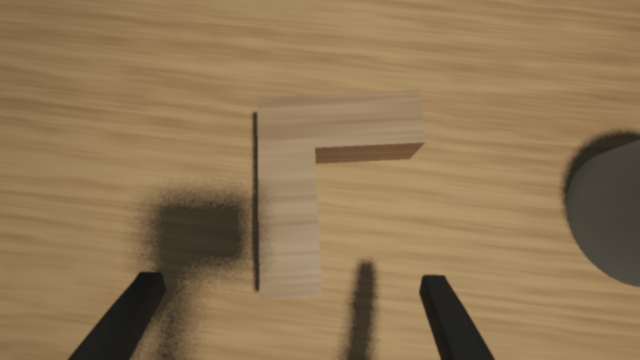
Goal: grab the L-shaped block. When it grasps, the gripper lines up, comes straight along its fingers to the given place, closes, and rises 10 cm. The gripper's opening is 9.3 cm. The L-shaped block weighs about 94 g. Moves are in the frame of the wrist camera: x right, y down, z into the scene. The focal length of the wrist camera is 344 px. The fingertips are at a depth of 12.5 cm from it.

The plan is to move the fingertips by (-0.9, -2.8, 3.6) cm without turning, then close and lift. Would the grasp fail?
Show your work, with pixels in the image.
Open fingertips: (181, 199) and (378, 201)
Their height above the table: 4.3 cm
Way in: clear.
Between the pads: nothing. They close 1.1 cm short of it.
Answer: Yes.

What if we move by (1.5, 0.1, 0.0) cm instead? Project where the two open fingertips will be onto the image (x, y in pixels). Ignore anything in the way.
(205, 283) and (460, 285)
